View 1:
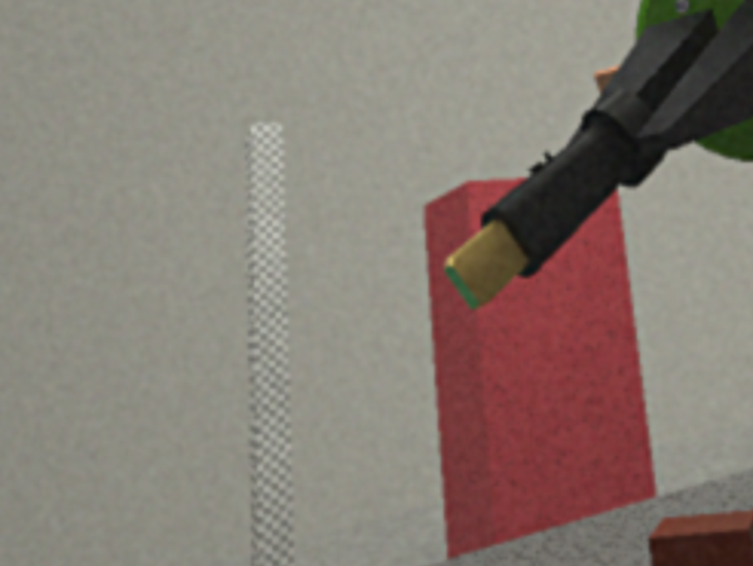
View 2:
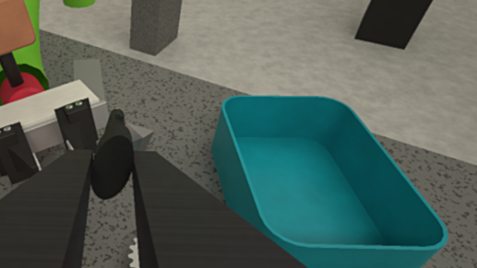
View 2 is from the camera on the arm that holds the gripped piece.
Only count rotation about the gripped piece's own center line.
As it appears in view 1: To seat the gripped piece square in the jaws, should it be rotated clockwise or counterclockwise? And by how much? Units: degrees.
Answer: 17° clockwise
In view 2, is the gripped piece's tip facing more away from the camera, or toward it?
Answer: Away
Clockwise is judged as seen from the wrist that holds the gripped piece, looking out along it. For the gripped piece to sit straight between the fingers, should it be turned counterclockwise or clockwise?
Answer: Counterclockwise
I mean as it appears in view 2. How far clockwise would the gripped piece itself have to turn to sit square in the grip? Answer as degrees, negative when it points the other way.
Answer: -17
